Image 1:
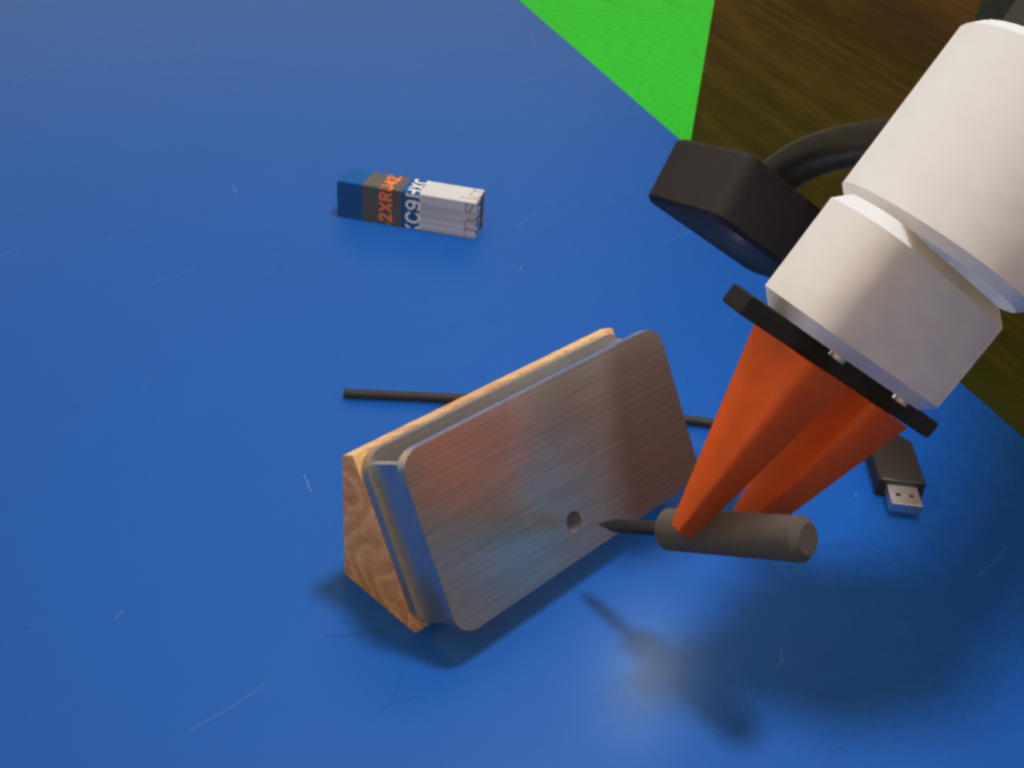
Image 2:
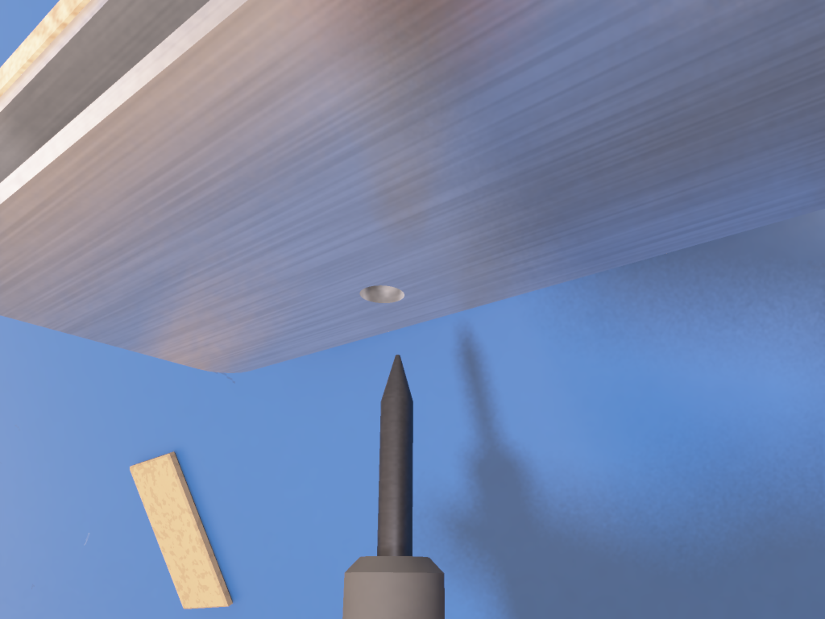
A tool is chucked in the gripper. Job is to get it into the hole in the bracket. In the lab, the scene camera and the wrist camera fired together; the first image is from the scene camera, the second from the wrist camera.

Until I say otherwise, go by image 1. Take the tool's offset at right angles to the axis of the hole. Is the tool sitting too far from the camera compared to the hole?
Yes
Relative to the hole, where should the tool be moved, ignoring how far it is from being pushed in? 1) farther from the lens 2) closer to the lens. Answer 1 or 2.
2
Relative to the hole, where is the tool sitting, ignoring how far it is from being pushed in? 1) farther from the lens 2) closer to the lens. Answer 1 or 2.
1
